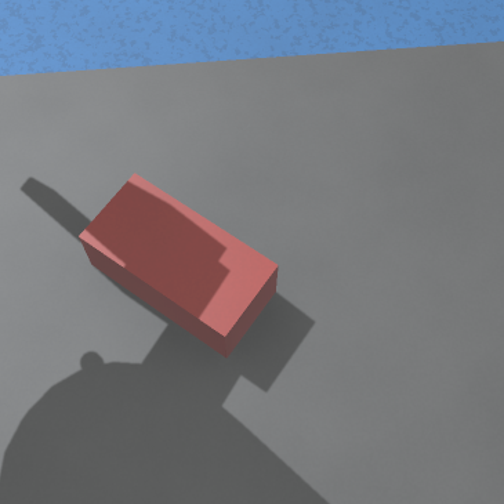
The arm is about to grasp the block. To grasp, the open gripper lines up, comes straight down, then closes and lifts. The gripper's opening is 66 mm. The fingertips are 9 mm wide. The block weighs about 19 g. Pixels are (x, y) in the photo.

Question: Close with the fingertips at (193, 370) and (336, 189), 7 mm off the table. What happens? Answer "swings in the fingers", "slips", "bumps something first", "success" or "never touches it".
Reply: success
